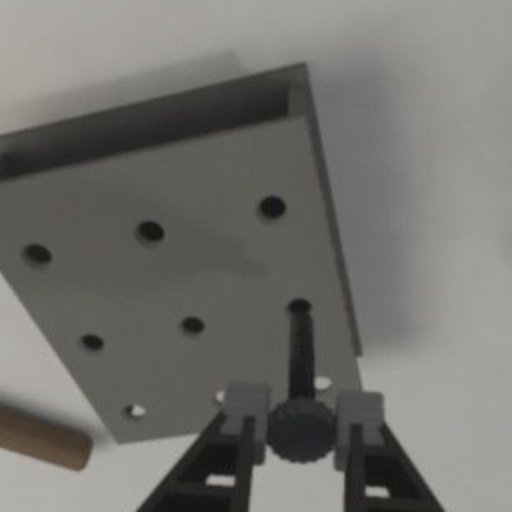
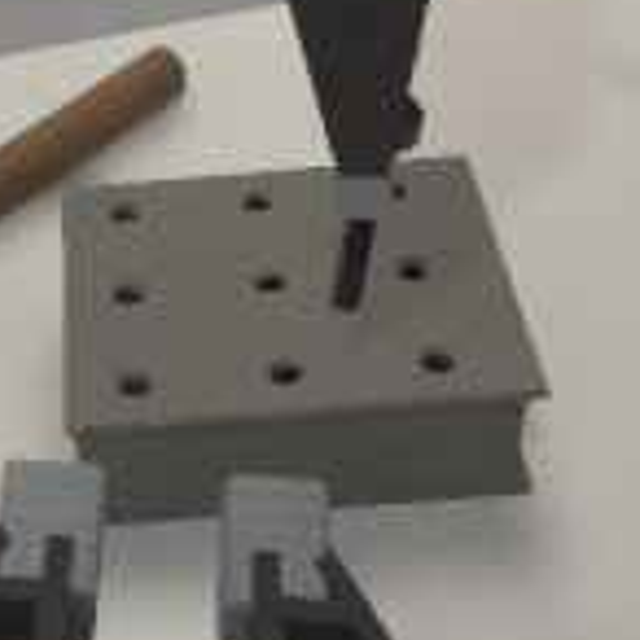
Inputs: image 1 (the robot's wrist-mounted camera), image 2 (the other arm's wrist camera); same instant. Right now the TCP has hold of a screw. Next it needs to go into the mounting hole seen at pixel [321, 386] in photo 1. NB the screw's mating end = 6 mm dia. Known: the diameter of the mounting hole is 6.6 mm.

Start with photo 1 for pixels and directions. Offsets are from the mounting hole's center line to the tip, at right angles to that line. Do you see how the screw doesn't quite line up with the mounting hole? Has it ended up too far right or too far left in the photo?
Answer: It's ended up too far left.
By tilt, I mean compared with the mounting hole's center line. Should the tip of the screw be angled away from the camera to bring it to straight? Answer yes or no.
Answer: no
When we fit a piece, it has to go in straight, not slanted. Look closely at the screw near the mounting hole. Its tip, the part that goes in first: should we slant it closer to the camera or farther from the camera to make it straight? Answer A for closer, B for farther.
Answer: A
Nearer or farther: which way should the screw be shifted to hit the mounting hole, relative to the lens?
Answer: Farther
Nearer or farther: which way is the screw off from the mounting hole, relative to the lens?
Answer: Nearer
